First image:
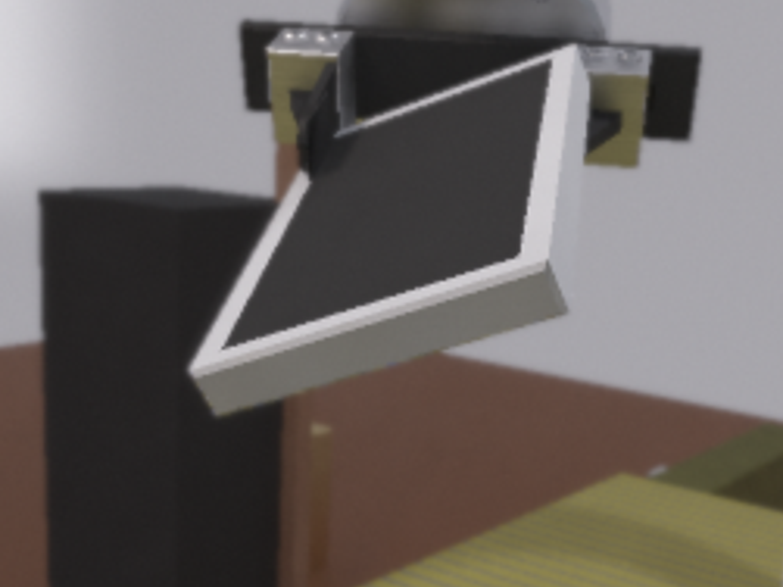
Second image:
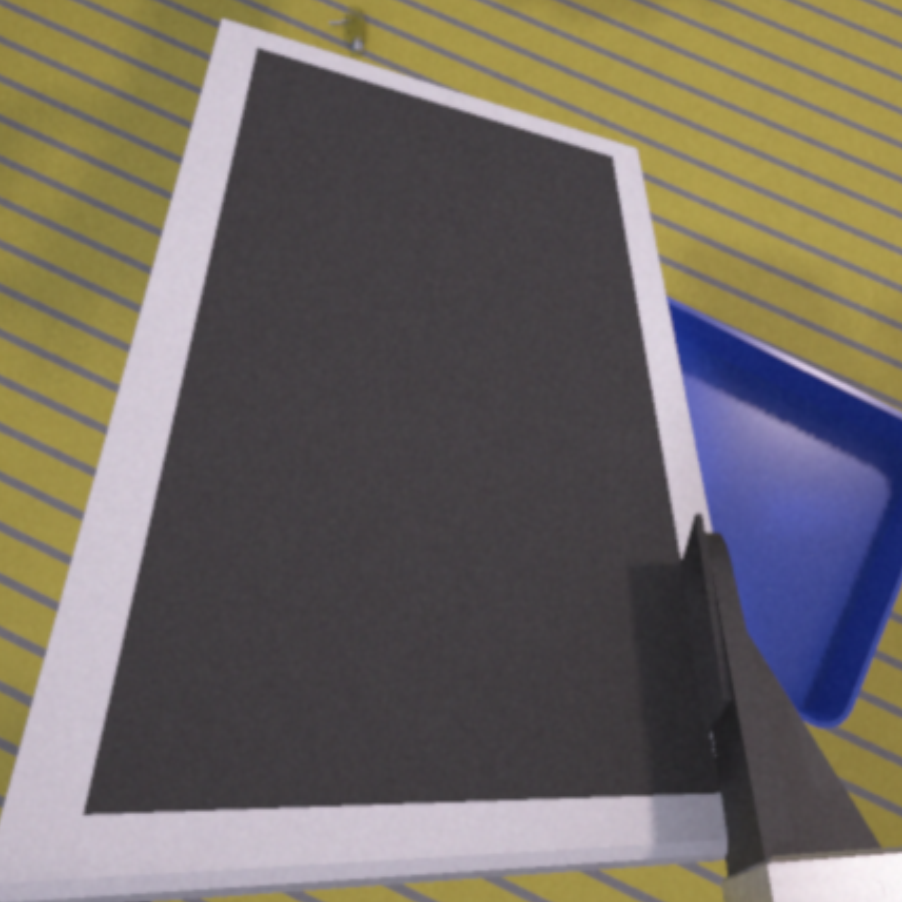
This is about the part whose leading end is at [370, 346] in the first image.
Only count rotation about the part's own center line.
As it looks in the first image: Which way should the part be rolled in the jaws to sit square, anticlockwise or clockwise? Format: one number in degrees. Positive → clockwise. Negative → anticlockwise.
24
